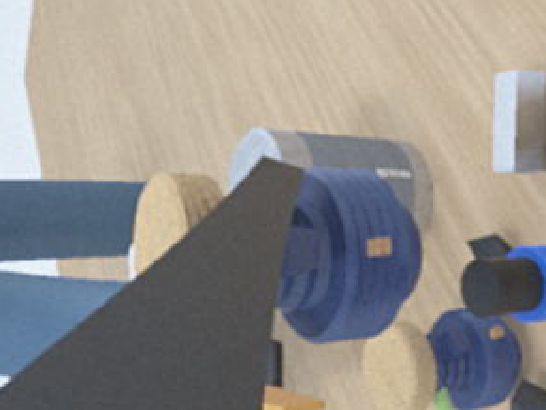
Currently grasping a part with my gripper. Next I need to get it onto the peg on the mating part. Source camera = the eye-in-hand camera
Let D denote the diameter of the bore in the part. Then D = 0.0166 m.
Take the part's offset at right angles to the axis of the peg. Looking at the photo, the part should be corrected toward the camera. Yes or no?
Yes

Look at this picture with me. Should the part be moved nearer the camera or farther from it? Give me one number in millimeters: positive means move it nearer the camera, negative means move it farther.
+11.4 mm

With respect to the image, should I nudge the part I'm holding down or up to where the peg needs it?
down
